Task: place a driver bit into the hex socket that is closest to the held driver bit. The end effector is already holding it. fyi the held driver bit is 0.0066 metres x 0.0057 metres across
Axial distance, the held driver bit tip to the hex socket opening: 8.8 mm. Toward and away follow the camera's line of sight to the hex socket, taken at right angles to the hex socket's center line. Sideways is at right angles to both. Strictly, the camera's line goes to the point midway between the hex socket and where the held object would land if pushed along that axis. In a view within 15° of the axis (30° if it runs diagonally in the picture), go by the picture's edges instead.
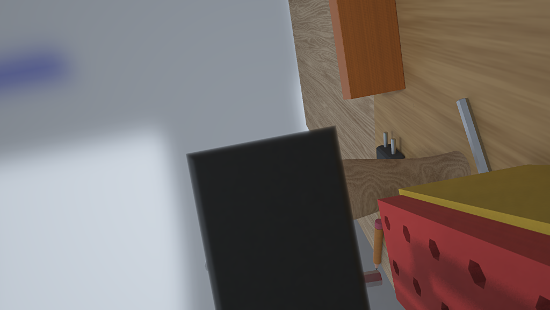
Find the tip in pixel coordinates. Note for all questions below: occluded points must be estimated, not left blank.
(380, 277)

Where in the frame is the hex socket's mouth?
(396, 267)

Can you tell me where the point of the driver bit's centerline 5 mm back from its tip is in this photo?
(369, 279)

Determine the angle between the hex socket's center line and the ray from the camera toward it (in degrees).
74

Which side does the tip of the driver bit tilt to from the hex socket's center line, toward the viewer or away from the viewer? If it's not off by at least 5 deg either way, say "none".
none

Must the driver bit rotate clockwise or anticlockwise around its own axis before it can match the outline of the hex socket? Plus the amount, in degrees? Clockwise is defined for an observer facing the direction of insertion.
Unclear from this view: probably between 12 deg clockwise and 17 deg anticlockwise. I'd look again from closer, or from another side.

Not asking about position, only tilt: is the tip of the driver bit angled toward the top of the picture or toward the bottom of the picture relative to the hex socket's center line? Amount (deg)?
1 deg down

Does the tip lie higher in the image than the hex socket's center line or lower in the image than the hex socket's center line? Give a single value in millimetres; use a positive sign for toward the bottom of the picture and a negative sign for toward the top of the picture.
+2.7
